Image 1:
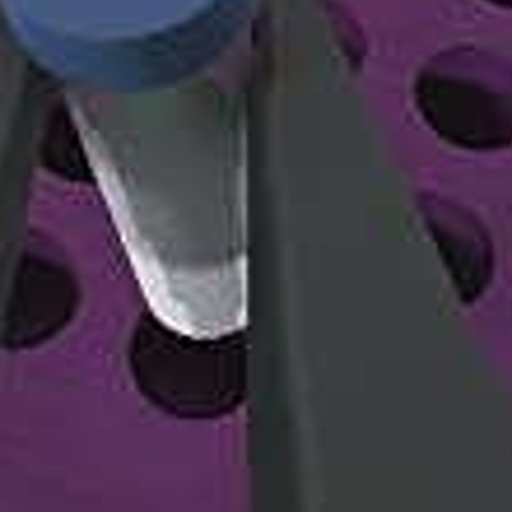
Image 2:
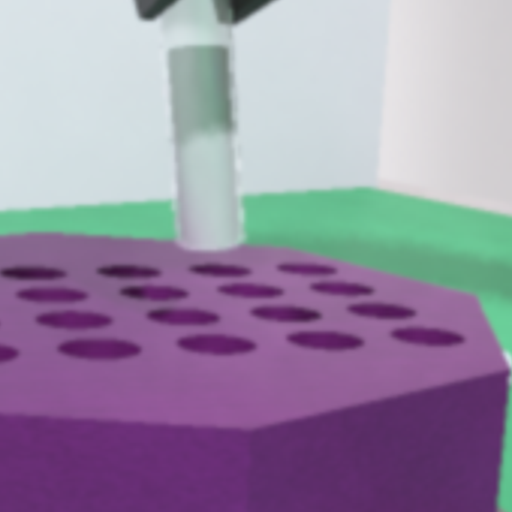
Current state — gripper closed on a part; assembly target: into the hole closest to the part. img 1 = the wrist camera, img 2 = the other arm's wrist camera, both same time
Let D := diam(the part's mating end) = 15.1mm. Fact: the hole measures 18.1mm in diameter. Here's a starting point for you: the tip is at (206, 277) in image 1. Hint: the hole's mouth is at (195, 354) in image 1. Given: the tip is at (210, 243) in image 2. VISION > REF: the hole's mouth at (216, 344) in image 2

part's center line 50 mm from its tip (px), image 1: (161, 95)
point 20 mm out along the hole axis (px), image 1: (208, 308)
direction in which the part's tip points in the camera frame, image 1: [0.12, 0.44, 0.89]
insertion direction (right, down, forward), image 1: [-0.04, 0.46, 0.89]
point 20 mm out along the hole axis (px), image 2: (220, 255)
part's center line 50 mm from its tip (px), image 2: (194, 12)
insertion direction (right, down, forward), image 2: [-0.07, 0.97, 0.24]
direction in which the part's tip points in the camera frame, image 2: [0.03, 0.93, 0.36]
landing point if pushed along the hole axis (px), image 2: (206, 341)
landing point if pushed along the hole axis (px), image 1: (192, 331)
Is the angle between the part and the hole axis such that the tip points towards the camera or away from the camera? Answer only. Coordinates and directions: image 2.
away
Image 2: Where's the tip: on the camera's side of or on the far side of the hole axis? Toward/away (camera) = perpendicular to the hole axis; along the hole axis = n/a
far side
